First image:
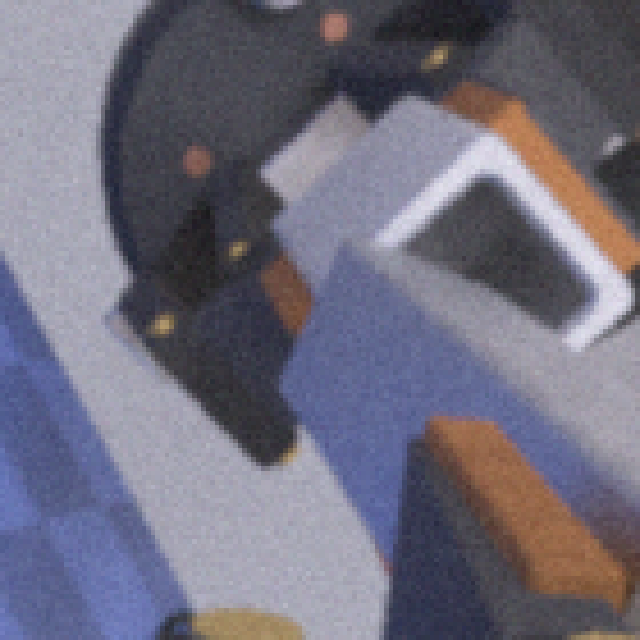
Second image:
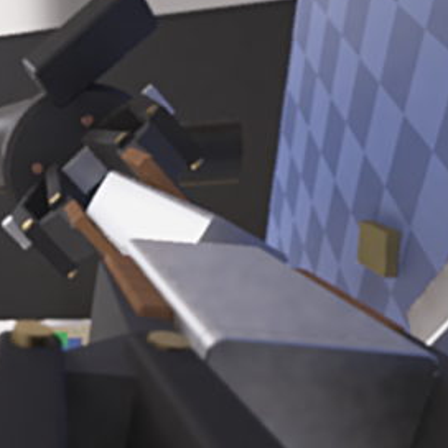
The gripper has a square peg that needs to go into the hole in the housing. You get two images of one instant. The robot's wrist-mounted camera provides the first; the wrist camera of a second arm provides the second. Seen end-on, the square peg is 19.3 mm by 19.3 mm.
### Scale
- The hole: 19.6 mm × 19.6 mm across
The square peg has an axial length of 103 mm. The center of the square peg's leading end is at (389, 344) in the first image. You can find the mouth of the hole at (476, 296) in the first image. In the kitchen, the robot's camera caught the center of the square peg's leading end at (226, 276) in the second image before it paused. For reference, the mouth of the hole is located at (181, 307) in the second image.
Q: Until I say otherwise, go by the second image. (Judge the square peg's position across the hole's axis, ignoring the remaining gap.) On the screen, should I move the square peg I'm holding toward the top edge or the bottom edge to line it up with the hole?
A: bottom
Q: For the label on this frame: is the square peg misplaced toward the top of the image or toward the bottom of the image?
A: Top
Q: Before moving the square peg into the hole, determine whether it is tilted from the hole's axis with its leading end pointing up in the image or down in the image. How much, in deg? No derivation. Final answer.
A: up, 2°
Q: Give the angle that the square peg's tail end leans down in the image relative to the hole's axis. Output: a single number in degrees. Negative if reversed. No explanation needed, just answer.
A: +2
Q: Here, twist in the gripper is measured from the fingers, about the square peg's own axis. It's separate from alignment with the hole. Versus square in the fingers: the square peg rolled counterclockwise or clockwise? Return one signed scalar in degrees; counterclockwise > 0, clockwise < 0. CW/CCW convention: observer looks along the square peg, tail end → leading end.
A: -18
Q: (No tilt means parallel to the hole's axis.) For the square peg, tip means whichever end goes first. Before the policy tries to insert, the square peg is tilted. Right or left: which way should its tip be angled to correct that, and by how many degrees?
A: Left, 2 degrees
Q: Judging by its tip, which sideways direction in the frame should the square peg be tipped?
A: Left
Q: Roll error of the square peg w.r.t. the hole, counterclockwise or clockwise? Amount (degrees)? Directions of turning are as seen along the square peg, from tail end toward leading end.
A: counterclockwise, 24°
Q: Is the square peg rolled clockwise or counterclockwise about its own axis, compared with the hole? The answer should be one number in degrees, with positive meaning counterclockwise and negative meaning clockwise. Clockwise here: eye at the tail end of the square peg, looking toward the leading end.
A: +24
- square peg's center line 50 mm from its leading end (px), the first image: (507, 467)
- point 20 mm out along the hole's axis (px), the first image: (515, 331)
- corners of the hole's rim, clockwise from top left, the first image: (354, 295), (486, 172), (597, 298), (466, 415)
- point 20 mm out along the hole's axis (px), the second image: (158, 279)
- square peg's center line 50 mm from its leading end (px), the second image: (161, 232)
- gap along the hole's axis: 8 mm
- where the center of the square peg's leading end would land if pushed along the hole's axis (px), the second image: (240, 288)
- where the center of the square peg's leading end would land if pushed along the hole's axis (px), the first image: (378, 329)
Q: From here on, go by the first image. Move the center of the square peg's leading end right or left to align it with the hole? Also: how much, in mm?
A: right, 11 mm
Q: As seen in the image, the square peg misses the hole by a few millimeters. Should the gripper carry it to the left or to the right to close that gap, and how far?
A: To the right, 11 mm
